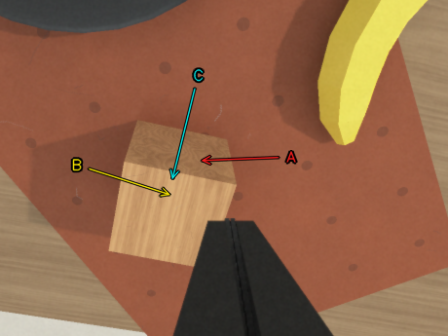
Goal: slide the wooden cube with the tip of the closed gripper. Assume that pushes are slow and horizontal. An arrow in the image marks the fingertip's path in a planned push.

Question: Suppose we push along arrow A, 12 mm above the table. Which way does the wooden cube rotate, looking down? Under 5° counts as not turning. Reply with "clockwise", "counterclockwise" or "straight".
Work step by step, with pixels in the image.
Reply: The push goes from (278, 157) to (202, 160).
In the image, it goes mostly left.
The center of mass is at (171, 191). Projected to the push's height, it's at (172, 177).
The push's line passes above the center of mass.
Pushing left, above the center of mass, turns it counterclockwise.
Answer: counterclockwise
